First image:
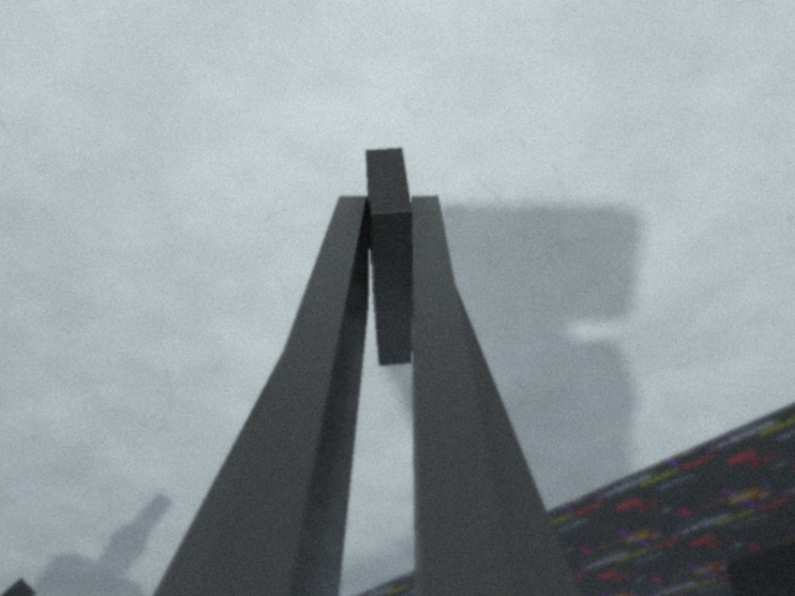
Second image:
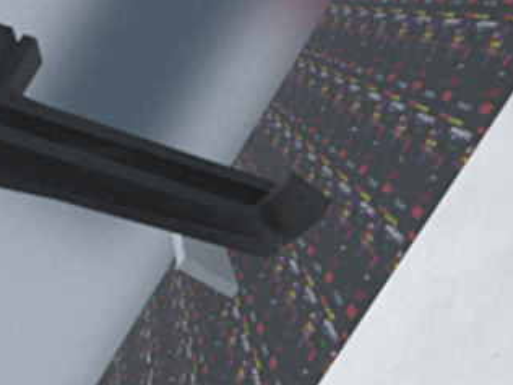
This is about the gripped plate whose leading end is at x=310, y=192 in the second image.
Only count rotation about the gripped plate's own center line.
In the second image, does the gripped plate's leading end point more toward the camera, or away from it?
toward
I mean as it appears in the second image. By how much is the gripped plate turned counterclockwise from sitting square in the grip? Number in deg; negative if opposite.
-5.9
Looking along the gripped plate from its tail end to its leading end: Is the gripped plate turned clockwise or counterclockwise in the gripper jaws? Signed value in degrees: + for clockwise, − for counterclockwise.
-5.9
